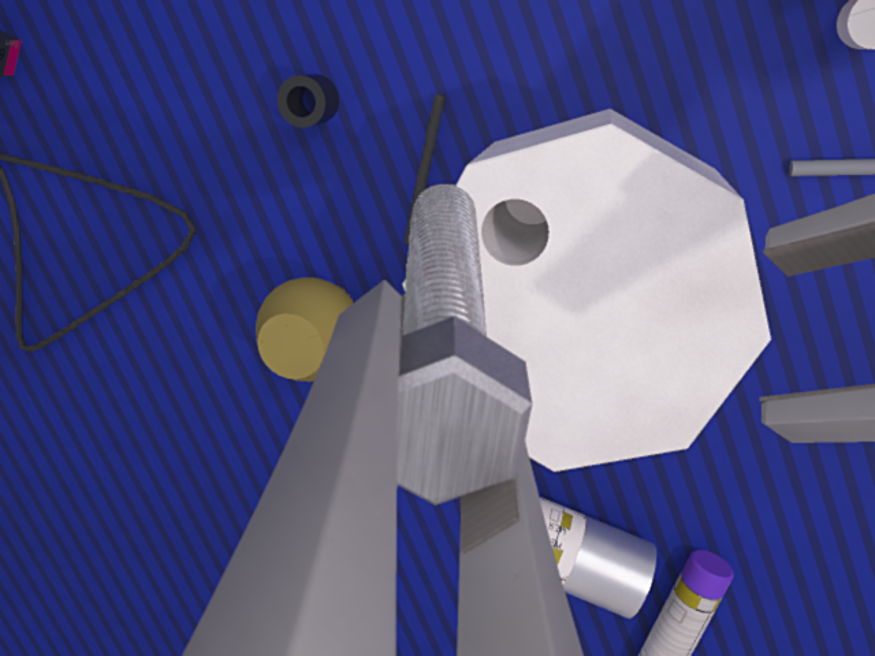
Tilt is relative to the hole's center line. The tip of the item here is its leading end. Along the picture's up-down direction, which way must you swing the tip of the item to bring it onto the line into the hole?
Downward
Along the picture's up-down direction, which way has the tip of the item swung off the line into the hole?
Upward
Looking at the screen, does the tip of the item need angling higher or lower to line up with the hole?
Lower
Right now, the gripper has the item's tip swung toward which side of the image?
Left
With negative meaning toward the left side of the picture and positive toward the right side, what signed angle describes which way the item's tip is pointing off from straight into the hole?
-10°
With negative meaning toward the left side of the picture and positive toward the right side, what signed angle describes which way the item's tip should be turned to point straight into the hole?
+10°
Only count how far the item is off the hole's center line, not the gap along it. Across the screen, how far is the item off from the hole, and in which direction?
21.2 mm to the left
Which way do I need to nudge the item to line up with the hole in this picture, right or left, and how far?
Right, 21.2 mm
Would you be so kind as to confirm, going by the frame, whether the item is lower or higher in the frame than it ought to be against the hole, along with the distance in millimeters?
Higher, 7.2 mm
